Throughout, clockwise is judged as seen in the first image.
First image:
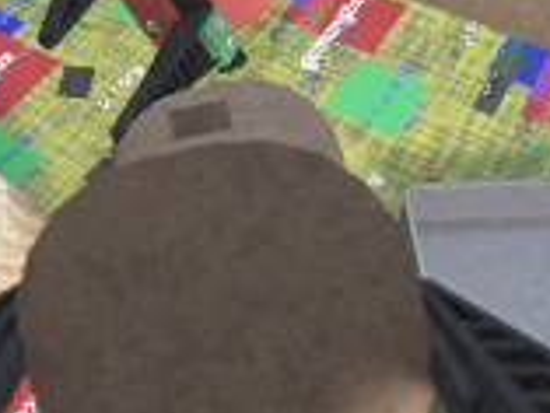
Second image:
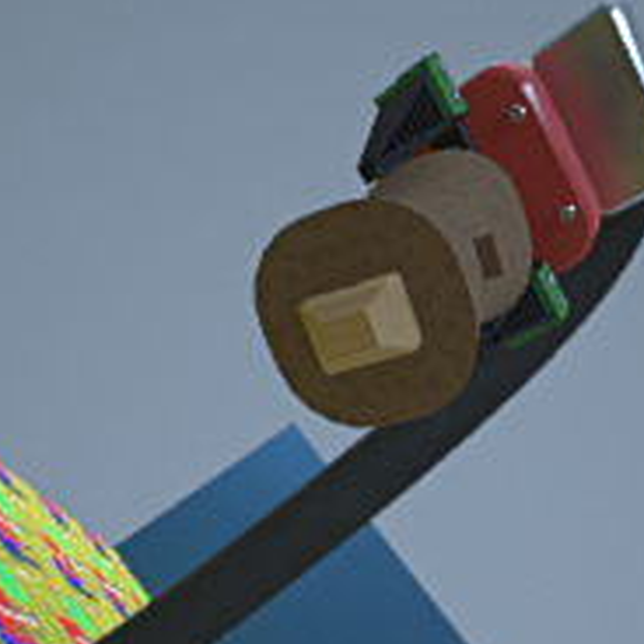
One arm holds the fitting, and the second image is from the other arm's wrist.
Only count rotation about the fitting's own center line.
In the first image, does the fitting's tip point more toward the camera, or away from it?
Away
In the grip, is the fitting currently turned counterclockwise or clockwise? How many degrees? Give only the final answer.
13 degrees counterclockwise
